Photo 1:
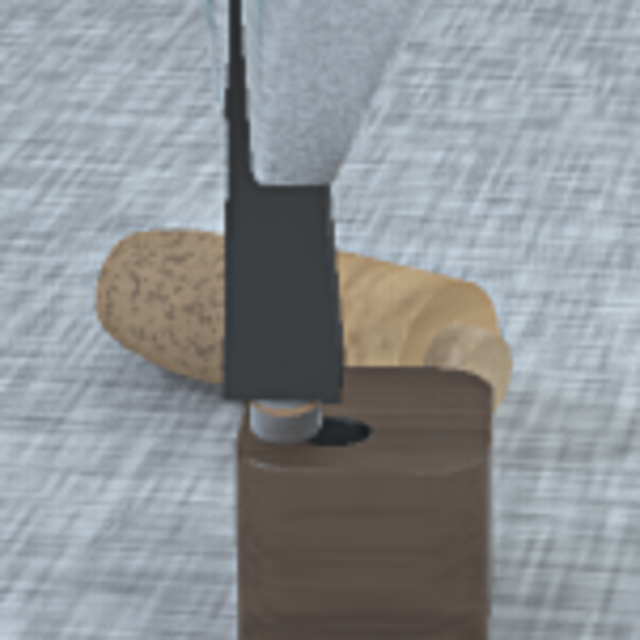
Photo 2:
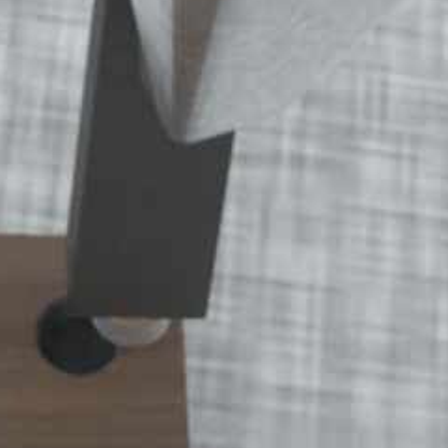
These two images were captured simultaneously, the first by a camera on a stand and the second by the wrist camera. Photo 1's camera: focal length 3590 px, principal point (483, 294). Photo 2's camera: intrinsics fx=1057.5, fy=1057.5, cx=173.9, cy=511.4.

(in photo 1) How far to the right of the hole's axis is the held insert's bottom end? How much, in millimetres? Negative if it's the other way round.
-4.9

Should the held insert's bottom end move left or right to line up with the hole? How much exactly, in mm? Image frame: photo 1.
4.9 mm right

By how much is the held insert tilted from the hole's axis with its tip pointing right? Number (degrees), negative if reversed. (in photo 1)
1

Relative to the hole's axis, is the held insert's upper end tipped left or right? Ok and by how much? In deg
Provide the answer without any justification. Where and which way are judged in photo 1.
1 degree left

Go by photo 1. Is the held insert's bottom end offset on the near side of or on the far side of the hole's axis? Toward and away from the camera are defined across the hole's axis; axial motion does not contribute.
near side

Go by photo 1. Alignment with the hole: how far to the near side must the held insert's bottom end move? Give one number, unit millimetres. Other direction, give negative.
-1.2

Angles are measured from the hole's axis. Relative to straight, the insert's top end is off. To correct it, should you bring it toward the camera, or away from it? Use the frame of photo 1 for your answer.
away

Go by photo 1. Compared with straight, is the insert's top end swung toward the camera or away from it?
The top end is swung toward the camera.
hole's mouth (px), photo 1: (332, 431)
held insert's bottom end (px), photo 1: (286, 426)
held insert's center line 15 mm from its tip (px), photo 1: (281, 303)
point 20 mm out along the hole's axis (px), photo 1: (331, 253)
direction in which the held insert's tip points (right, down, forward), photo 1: [0.00, 0.87, 0.50]
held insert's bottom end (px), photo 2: (130, 314)
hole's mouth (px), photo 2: (79, 335)
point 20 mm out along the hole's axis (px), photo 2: (88, 229)
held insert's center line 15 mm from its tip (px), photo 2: (144, 208)
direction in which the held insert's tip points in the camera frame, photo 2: [-0.12, 0.40, 0.91]
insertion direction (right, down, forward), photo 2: [-0.12, 0.24, 0.96]
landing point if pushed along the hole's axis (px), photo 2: (129, 319)
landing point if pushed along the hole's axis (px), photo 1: (286, 436)

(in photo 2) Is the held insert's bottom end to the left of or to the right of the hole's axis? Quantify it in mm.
4.4 mm right

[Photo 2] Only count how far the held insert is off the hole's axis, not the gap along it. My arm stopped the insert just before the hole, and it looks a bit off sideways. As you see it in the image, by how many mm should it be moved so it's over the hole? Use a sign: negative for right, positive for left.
+4.4 mm
